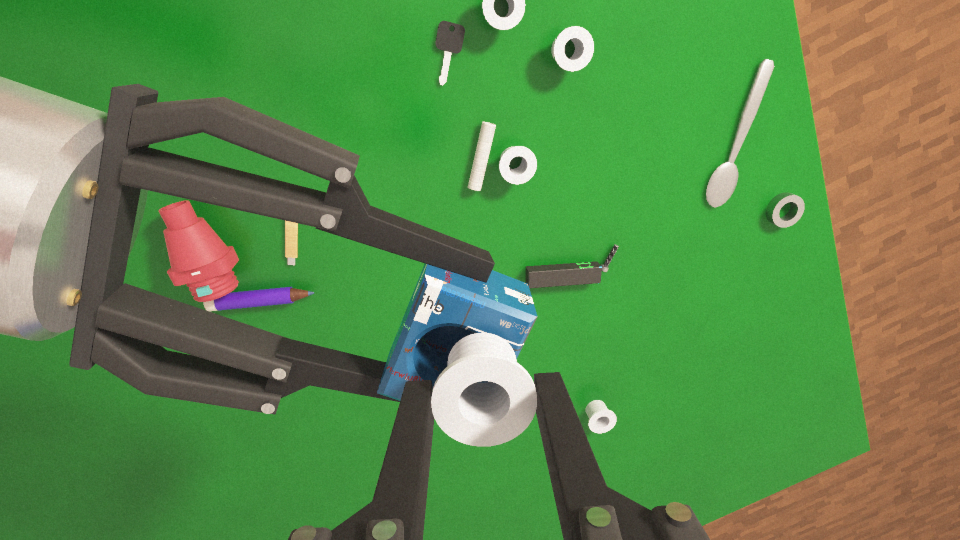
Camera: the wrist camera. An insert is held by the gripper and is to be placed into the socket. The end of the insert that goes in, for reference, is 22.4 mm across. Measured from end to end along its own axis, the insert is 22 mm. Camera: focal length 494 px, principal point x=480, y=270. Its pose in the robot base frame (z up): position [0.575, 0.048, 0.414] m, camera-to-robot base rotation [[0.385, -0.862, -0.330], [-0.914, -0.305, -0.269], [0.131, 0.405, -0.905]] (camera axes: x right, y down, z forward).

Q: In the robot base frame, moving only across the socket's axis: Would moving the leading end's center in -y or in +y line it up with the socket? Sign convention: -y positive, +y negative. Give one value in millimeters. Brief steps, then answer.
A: Move right ≈ -10.6 mm, along [0.36, -0.93, 0.12]
Move away from the camera ≈ 1.3 mm, along [-0.93, -0.36, 0.06]
y: -10.6 × -0.93 + 1.3 × -0.36 = 9.4 mm
So: -9.4
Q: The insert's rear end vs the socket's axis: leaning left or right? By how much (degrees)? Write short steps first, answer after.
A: Leading end at x=482, y=363
20 mm back along its center line: x=484, y=399
If it were straight, that would be at x=483, y=399
The difference has a component of 0.7 px right
At about 3.47 px/mm, that's 0.7 / 3.47 = 0.2 mm
Its rear end leans asin(0.2 / 20) = 1° that way, so its leading end points left
So: 1° right
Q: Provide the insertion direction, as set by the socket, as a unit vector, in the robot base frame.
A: [-0.02, -0.13, -0.99]
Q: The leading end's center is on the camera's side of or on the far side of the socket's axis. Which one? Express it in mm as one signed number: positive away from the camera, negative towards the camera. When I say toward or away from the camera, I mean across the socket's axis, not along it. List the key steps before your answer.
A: Leading end at x=482, y=363, socket at x=449, y=361
Gap along the axis ≈ 2.9 mm
Pushed straight in, it lands at x=481, y=358
Its miss has a component of 3.5 px towards the camera
Scale that way ≈ 2.64 px/mm
Offset = 3.5 / 2.64 = 1.3 mm
So: -1.3
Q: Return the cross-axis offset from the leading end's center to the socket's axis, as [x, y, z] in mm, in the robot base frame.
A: [-5.1, 9.4, -1.1]
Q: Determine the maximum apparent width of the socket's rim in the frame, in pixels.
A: 74
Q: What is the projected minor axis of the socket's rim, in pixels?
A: 64
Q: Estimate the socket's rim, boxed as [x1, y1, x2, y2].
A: [412, 328, 486, 393]
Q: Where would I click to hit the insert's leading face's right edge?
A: x=516, y=363
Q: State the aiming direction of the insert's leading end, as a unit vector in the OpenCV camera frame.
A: [-0.03, -0.35, 0.94]
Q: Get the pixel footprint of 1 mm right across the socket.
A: 3.0
